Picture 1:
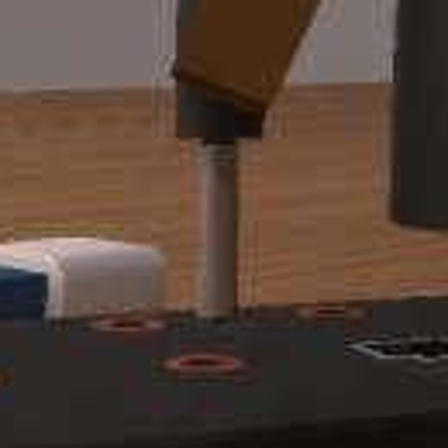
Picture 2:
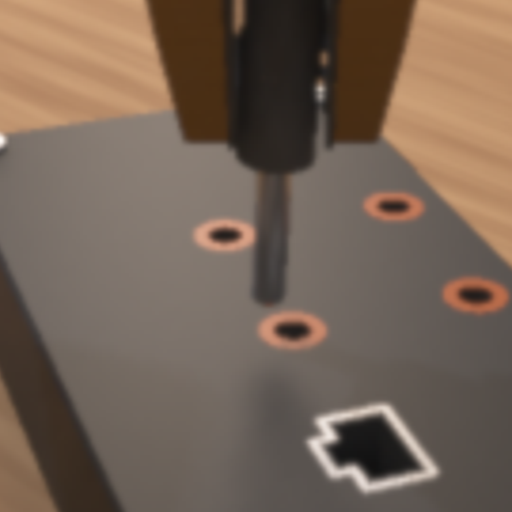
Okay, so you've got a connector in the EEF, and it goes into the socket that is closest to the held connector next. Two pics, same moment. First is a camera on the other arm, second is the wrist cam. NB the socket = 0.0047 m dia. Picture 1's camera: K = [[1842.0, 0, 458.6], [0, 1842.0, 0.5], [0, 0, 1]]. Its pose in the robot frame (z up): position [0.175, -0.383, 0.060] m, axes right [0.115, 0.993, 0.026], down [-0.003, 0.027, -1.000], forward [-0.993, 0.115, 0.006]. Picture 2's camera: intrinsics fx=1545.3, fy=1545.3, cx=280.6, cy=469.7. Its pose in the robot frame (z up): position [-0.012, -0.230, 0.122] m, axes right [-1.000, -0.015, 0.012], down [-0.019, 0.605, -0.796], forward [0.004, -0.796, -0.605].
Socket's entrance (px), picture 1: (204, 363)
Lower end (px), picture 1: (217, 321)
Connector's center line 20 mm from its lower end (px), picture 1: (219, 118)
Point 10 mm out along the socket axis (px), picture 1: (207, 263)
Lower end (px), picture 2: (267, 300)
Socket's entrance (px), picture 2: (292, 330)
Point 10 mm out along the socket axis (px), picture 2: (294, 256)
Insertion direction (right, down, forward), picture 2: [-0.01, 0.80, 0.61]
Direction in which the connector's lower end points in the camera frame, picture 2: [-0.05, 0.80, 0.59]
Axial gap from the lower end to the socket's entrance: 4.7 mm
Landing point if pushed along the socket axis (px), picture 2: (267, 335)
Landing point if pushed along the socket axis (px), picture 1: (215, 369)
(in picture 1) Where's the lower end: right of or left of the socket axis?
Right
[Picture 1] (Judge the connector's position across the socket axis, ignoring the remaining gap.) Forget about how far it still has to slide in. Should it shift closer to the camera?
No
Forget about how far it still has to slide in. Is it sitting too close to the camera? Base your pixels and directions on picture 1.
Yes
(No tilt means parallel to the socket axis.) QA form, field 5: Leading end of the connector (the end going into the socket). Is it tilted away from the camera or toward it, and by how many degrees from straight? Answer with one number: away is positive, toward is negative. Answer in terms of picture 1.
-2°
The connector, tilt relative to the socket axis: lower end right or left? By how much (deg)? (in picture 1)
Right, 1°
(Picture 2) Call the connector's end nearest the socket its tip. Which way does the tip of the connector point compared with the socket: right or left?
Left
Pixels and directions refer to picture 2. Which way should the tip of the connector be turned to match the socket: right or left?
Right
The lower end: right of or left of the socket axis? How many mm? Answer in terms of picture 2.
Left, 3.0 mm
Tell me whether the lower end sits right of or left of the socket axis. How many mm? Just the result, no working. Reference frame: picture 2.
Left, 3.0 mm
